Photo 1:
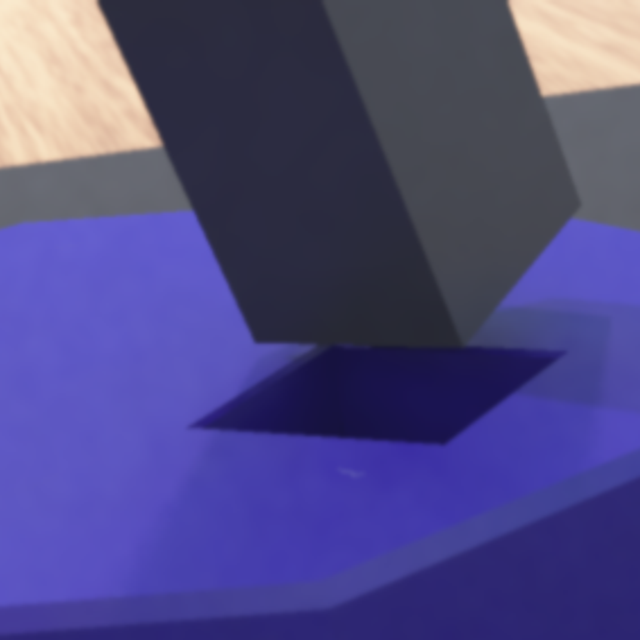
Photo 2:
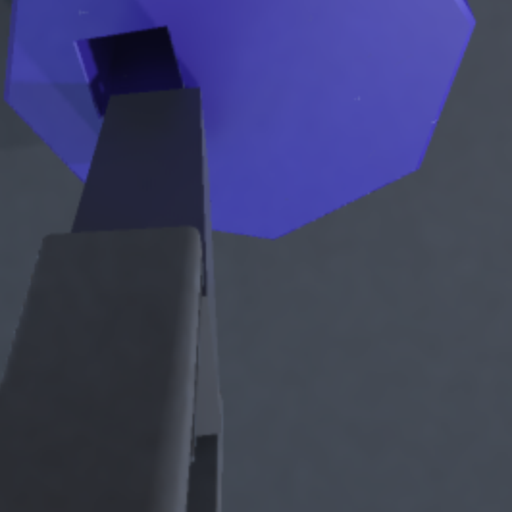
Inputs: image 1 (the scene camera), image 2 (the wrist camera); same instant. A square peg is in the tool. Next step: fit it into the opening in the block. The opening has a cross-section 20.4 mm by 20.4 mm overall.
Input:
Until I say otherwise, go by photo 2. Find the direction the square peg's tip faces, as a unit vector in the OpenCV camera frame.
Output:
[-0.05, -0.27, 0.96]
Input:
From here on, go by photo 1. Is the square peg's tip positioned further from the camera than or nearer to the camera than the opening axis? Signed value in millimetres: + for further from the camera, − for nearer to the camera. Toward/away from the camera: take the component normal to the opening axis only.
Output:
13.7
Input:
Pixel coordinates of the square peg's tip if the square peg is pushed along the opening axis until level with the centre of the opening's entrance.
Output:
(427, 330)
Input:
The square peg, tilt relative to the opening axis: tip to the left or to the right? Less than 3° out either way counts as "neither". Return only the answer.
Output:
right
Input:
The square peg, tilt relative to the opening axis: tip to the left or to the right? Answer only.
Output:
right
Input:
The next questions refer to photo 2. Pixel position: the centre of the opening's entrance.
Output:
(132, 73)
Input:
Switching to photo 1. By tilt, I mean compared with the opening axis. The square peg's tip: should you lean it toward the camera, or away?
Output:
toward
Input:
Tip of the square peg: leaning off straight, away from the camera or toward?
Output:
Away
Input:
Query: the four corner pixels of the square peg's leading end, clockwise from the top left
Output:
(380, 206), (581, 205), (463, 347), (254, 343)
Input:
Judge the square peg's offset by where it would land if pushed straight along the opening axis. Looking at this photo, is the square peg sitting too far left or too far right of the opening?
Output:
It's sitting too far right.
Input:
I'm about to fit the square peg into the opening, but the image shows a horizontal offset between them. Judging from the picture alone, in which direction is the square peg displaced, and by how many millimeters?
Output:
Right, 4.0 mm.
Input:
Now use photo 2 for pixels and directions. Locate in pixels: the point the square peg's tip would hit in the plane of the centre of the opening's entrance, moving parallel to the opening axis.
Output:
(161, 121)
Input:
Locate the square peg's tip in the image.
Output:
(160, 133)
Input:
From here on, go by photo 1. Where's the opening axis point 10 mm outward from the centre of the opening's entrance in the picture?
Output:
(364, 260)
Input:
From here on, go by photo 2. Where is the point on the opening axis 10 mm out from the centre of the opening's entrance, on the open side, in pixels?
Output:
(128, 98)
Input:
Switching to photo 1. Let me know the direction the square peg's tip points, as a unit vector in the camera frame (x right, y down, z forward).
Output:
[0.24, 0.75, 0.61]
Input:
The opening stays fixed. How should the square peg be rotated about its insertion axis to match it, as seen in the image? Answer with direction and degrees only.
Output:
counterclockwise 6 degrees
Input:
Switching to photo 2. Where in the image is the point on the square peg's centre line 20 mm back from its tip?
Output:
(157, 163)
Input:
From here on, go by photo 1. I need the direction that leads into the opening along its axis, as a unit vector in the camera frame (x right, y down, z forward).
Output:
[0.06, 0.90, 0.43]
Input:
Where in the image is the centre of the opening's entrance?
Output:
(382, 388)
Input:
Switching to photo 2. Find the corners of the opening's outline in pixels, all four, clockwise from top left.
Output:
(75, 42), (166, 27), (187, 104), (100, 118)
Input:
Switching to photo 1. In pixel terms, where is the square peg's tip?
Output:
(420, 273)
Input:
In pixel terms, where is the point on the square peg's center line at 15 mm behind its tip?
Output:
(352, 108)
